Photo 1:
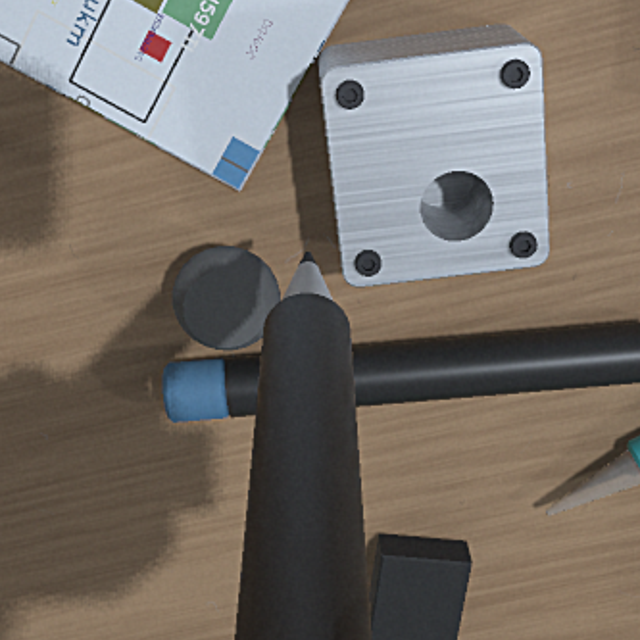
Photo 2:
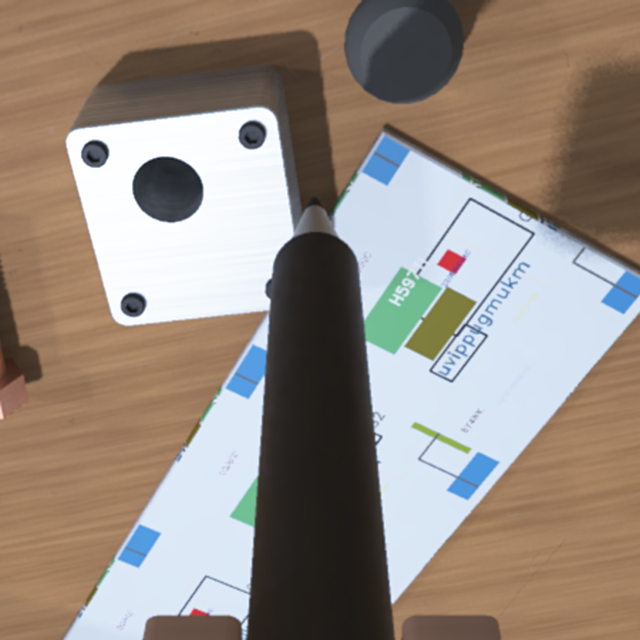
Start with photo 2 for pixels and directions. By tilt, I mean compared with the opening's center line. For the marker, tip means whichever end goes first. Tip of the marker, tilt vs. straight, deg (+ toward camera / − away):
-3°
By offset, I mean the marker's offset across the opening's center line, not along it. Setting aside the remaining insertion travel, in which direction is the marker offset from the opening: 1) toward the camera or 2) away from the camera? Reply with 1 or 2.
1
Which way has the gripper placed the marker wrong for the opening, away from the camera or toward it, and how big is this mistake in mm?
Toward the camera, 10 mm.
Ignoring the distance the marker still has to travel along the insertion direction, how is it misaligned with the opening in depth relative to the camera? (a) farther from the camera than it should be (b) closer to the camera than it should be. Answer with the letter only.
b
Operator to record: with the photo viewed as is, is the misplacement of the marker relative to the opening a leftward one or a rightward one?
Rightward
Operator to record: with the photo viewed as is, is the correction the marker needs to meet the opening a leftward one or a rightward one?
Leftward
